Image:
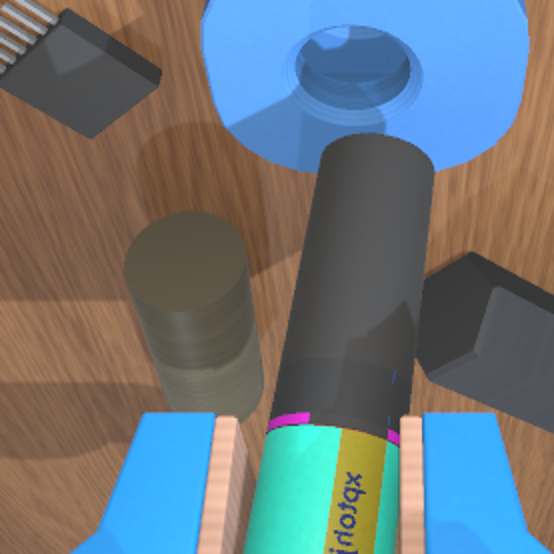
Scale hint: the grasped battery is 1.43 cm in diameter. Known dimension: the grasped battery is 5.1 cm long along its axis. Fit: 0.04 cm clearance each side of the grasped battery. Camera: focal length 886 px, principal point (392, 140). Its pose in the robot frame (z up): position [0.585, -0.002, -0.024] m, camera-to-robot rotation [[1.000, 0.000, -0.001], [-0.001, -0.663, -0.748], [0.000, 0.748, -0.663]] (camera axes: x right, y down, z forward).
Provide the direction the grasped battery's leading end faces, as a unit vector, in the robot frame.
[0.12, 0.11, -0.99]

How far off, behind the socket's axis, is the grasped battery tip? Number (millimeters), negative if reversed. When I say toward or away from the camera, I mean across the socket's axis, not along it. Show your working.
Leading end at (377, 164), socket at (352, 78)
Gap along the axis ≈ 10.9 mm
Pushed straight in, it lands at (378, 101)
Its miss has a component of 22.3 px away from the viewer
Scale that way ≈ 5.4 px/mm
Offset = 22.3 / 5.4 = 4.1 mm
So: +4.1

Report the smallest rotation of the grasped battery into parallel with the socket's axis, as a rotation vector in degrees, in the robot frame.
[-6, 7, 0]

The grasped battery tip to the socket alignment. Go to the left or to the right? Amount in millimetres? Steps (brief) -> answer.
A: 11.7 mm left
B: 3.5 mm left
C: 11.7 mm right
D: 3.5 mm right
Leading end at (377, 164), socket at (352, 78)
Gap along the axis ≈ 10.9 mm
Pushed straight in, it lands at (378, 101)
Its miss has a component of 26.9 px to the right
Scale that way ≈ 7.66 px/mm
Offset = 26.9 / 7.66 = 3.5 mm
So: B

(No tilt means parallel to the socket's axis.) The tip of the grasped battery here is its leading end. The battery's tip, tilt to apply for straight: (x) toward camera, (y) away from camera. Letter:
y

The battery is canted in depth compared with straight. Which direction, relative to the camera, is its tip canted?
Toward the camera

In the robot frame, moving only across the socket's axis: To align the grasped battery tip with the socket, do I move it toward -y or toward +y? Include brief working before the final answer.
Move to the right ≈ -3.5 mm, along [1.00, -0.04, 0.00]
Move away from the viewer ≈ -4.1 mm, along [-0.04, -1.00, 0.00]
y: -3.5 × -0.04 + -4.1 × -1.0 = 4.2 mm
So: +y

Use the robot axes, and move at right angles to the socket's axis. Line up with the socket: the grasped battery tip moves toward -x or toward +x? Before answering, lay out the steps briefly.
Move to the right ≈ -3.5 mm, along [1.00, -0.04, 0.00]
Move away from the viewer ≈ -4.1 mm, along [-0.04, -1.00, 0.00]
x: -3.5 × 1.0 + -4.1 × -0.04 = -3.3 mm
So: -x
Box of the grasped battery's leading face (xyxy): [321, 130, 434, 195]
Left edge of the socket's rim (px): (294, 76)
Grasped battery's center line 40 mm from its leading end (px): (327, 500)
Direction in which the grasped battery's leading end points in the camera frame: [0.12, -0.81, 0.57]
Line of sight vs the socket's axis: 45°
